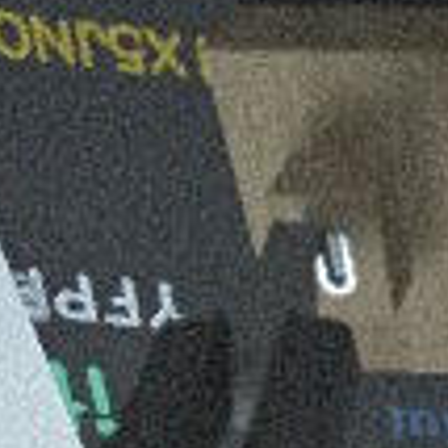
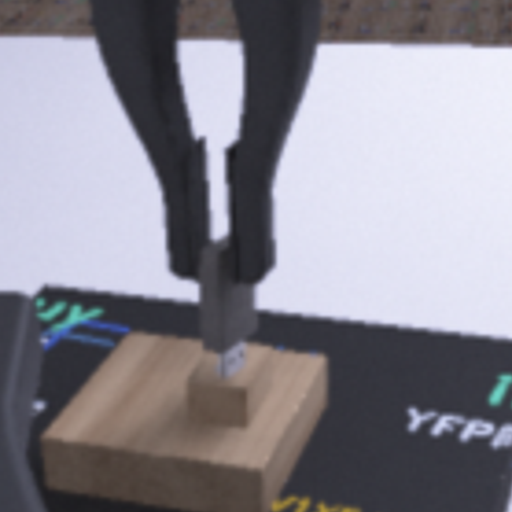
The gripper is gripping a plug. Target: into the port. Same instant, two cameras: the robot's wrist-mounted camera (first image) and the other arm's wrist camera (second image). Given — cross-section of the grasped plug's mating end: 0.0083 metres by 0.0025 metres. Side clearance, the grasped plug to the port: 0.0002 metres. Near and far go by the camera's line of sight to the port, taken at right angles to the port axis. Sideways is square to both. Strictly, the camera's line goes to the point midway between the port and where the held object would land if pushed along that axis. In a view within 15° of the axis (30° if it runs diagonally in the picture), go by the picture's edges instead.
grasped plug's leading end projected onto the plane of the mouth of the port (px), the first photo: (310, 232)

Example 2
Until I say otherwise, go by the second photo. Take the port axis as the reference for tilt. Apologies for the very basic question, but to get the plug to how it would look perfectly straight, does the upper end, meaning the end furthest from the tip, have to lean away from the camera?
No

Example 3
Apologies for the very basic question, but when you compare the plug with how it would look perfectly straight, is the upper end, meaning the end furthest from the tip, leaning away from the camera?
Yes
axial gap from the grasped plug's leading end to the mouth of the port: 0.4 mm

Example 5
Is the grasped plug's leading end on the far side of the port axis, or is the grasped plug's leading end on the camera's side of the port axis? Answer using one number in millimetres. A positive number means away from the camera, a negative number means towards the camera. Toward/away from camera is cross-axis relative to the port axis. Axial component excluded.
-4.6

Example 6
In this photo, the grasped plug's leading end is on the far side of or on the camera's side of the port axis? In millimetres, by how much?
camera's side, 4.6 mm

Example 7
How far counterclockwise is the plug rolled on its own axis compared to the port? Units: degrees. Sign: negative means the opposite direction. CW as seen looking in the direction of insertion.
-12

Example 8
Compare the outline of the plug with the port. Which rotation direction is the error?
Clockwise
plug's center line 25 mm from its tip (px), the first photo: (260, 371)
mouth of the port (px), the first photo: (332, 260)
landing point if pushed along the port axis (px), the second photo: (232, 373)

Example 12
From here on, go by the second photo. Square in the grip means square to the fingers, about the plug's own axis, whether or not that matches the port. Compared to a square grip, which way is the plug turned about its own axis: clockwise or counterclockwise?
clockwise
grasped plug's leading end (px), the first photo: (309, 233)
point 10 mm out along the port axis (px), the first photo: (311, 306)
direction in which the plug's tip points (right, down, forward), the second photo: [0.04, 0.91, 0.41]
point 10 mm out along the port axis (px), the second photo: (227, 321)
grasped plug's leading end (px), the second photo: (232, 371)
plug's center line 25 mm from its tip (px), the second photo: (225, 258)
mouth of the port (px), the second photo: (229, 362)
